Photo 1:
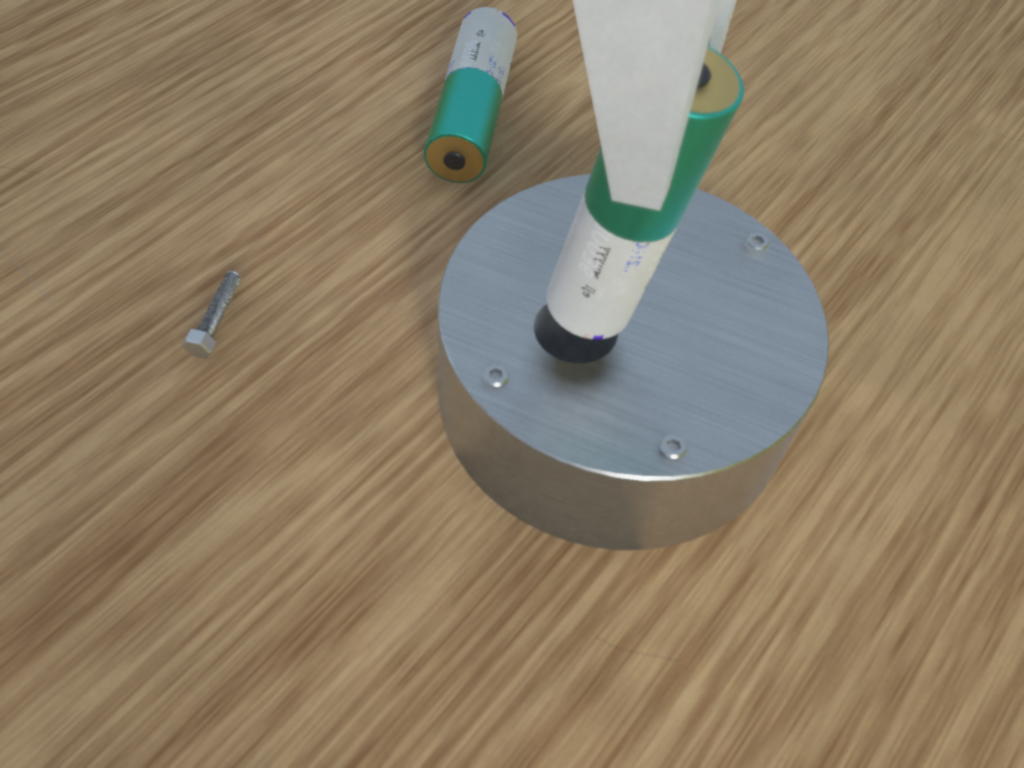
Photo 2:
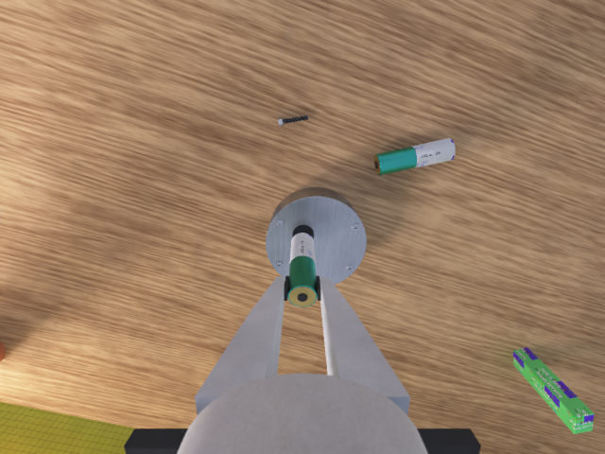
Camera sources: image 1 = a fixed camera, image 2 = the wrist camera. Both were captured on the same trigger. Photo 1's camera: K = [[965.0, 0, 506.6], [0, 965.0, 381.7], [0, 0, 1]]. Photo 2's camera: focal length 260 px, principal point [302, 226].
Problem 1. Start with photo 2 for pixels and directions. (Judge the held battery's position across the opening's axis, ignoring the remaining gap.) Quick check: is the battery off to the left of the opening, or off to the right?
It's off to the left.
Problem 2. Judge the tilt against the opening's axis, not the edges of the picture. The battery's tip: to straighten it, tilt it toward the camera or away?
Away, by 8°.
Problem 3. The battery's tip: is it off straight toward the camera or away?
Toward, by 8°.
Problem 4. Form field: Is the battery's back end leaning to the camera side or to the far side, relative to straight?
The back end leans 8° to the far side.
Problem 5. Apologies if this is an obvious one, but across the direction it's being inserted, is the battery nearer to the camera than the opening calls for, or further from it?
further
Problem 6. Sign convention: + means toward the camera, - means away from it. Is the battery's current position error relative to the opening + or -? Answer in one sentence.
The error is -.
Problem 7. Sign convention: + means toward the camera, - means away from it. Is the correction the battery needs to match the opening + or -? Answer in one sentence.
The correction is +.
